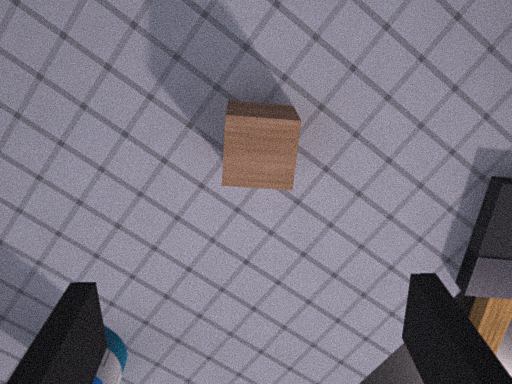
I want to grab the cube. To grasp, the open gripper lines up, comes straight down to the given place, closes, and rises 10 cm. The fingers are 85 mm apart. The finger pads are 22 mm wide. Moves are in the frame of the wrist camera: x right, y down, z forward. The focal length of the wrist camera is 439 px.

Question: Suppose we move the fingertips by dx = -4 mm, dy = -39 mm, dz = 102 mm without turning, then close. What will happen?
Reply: It's held firmly, and lifts cleanly.

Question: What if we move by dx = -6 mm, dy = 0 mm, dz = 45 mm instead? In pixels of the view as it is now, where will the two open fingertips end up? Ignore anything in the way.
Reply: (129, 279) and (350, 273)

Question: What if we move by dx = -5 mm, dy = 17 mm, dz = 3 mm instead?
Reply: (89, 369) and (384, 360)

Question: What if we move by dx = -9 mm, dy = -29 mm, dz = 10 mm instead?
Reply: (84, 207) and (363, 200)

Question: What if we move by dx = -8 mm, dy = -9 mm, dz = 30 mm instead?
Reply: (111, 263) and (353, 257)

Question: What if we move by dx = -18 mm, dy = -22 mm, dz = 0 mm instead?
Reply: (38, 232) and (339, 225)

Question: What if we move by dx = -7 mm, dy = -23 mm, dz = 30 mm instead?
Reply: (112, 222) and (355, 216)
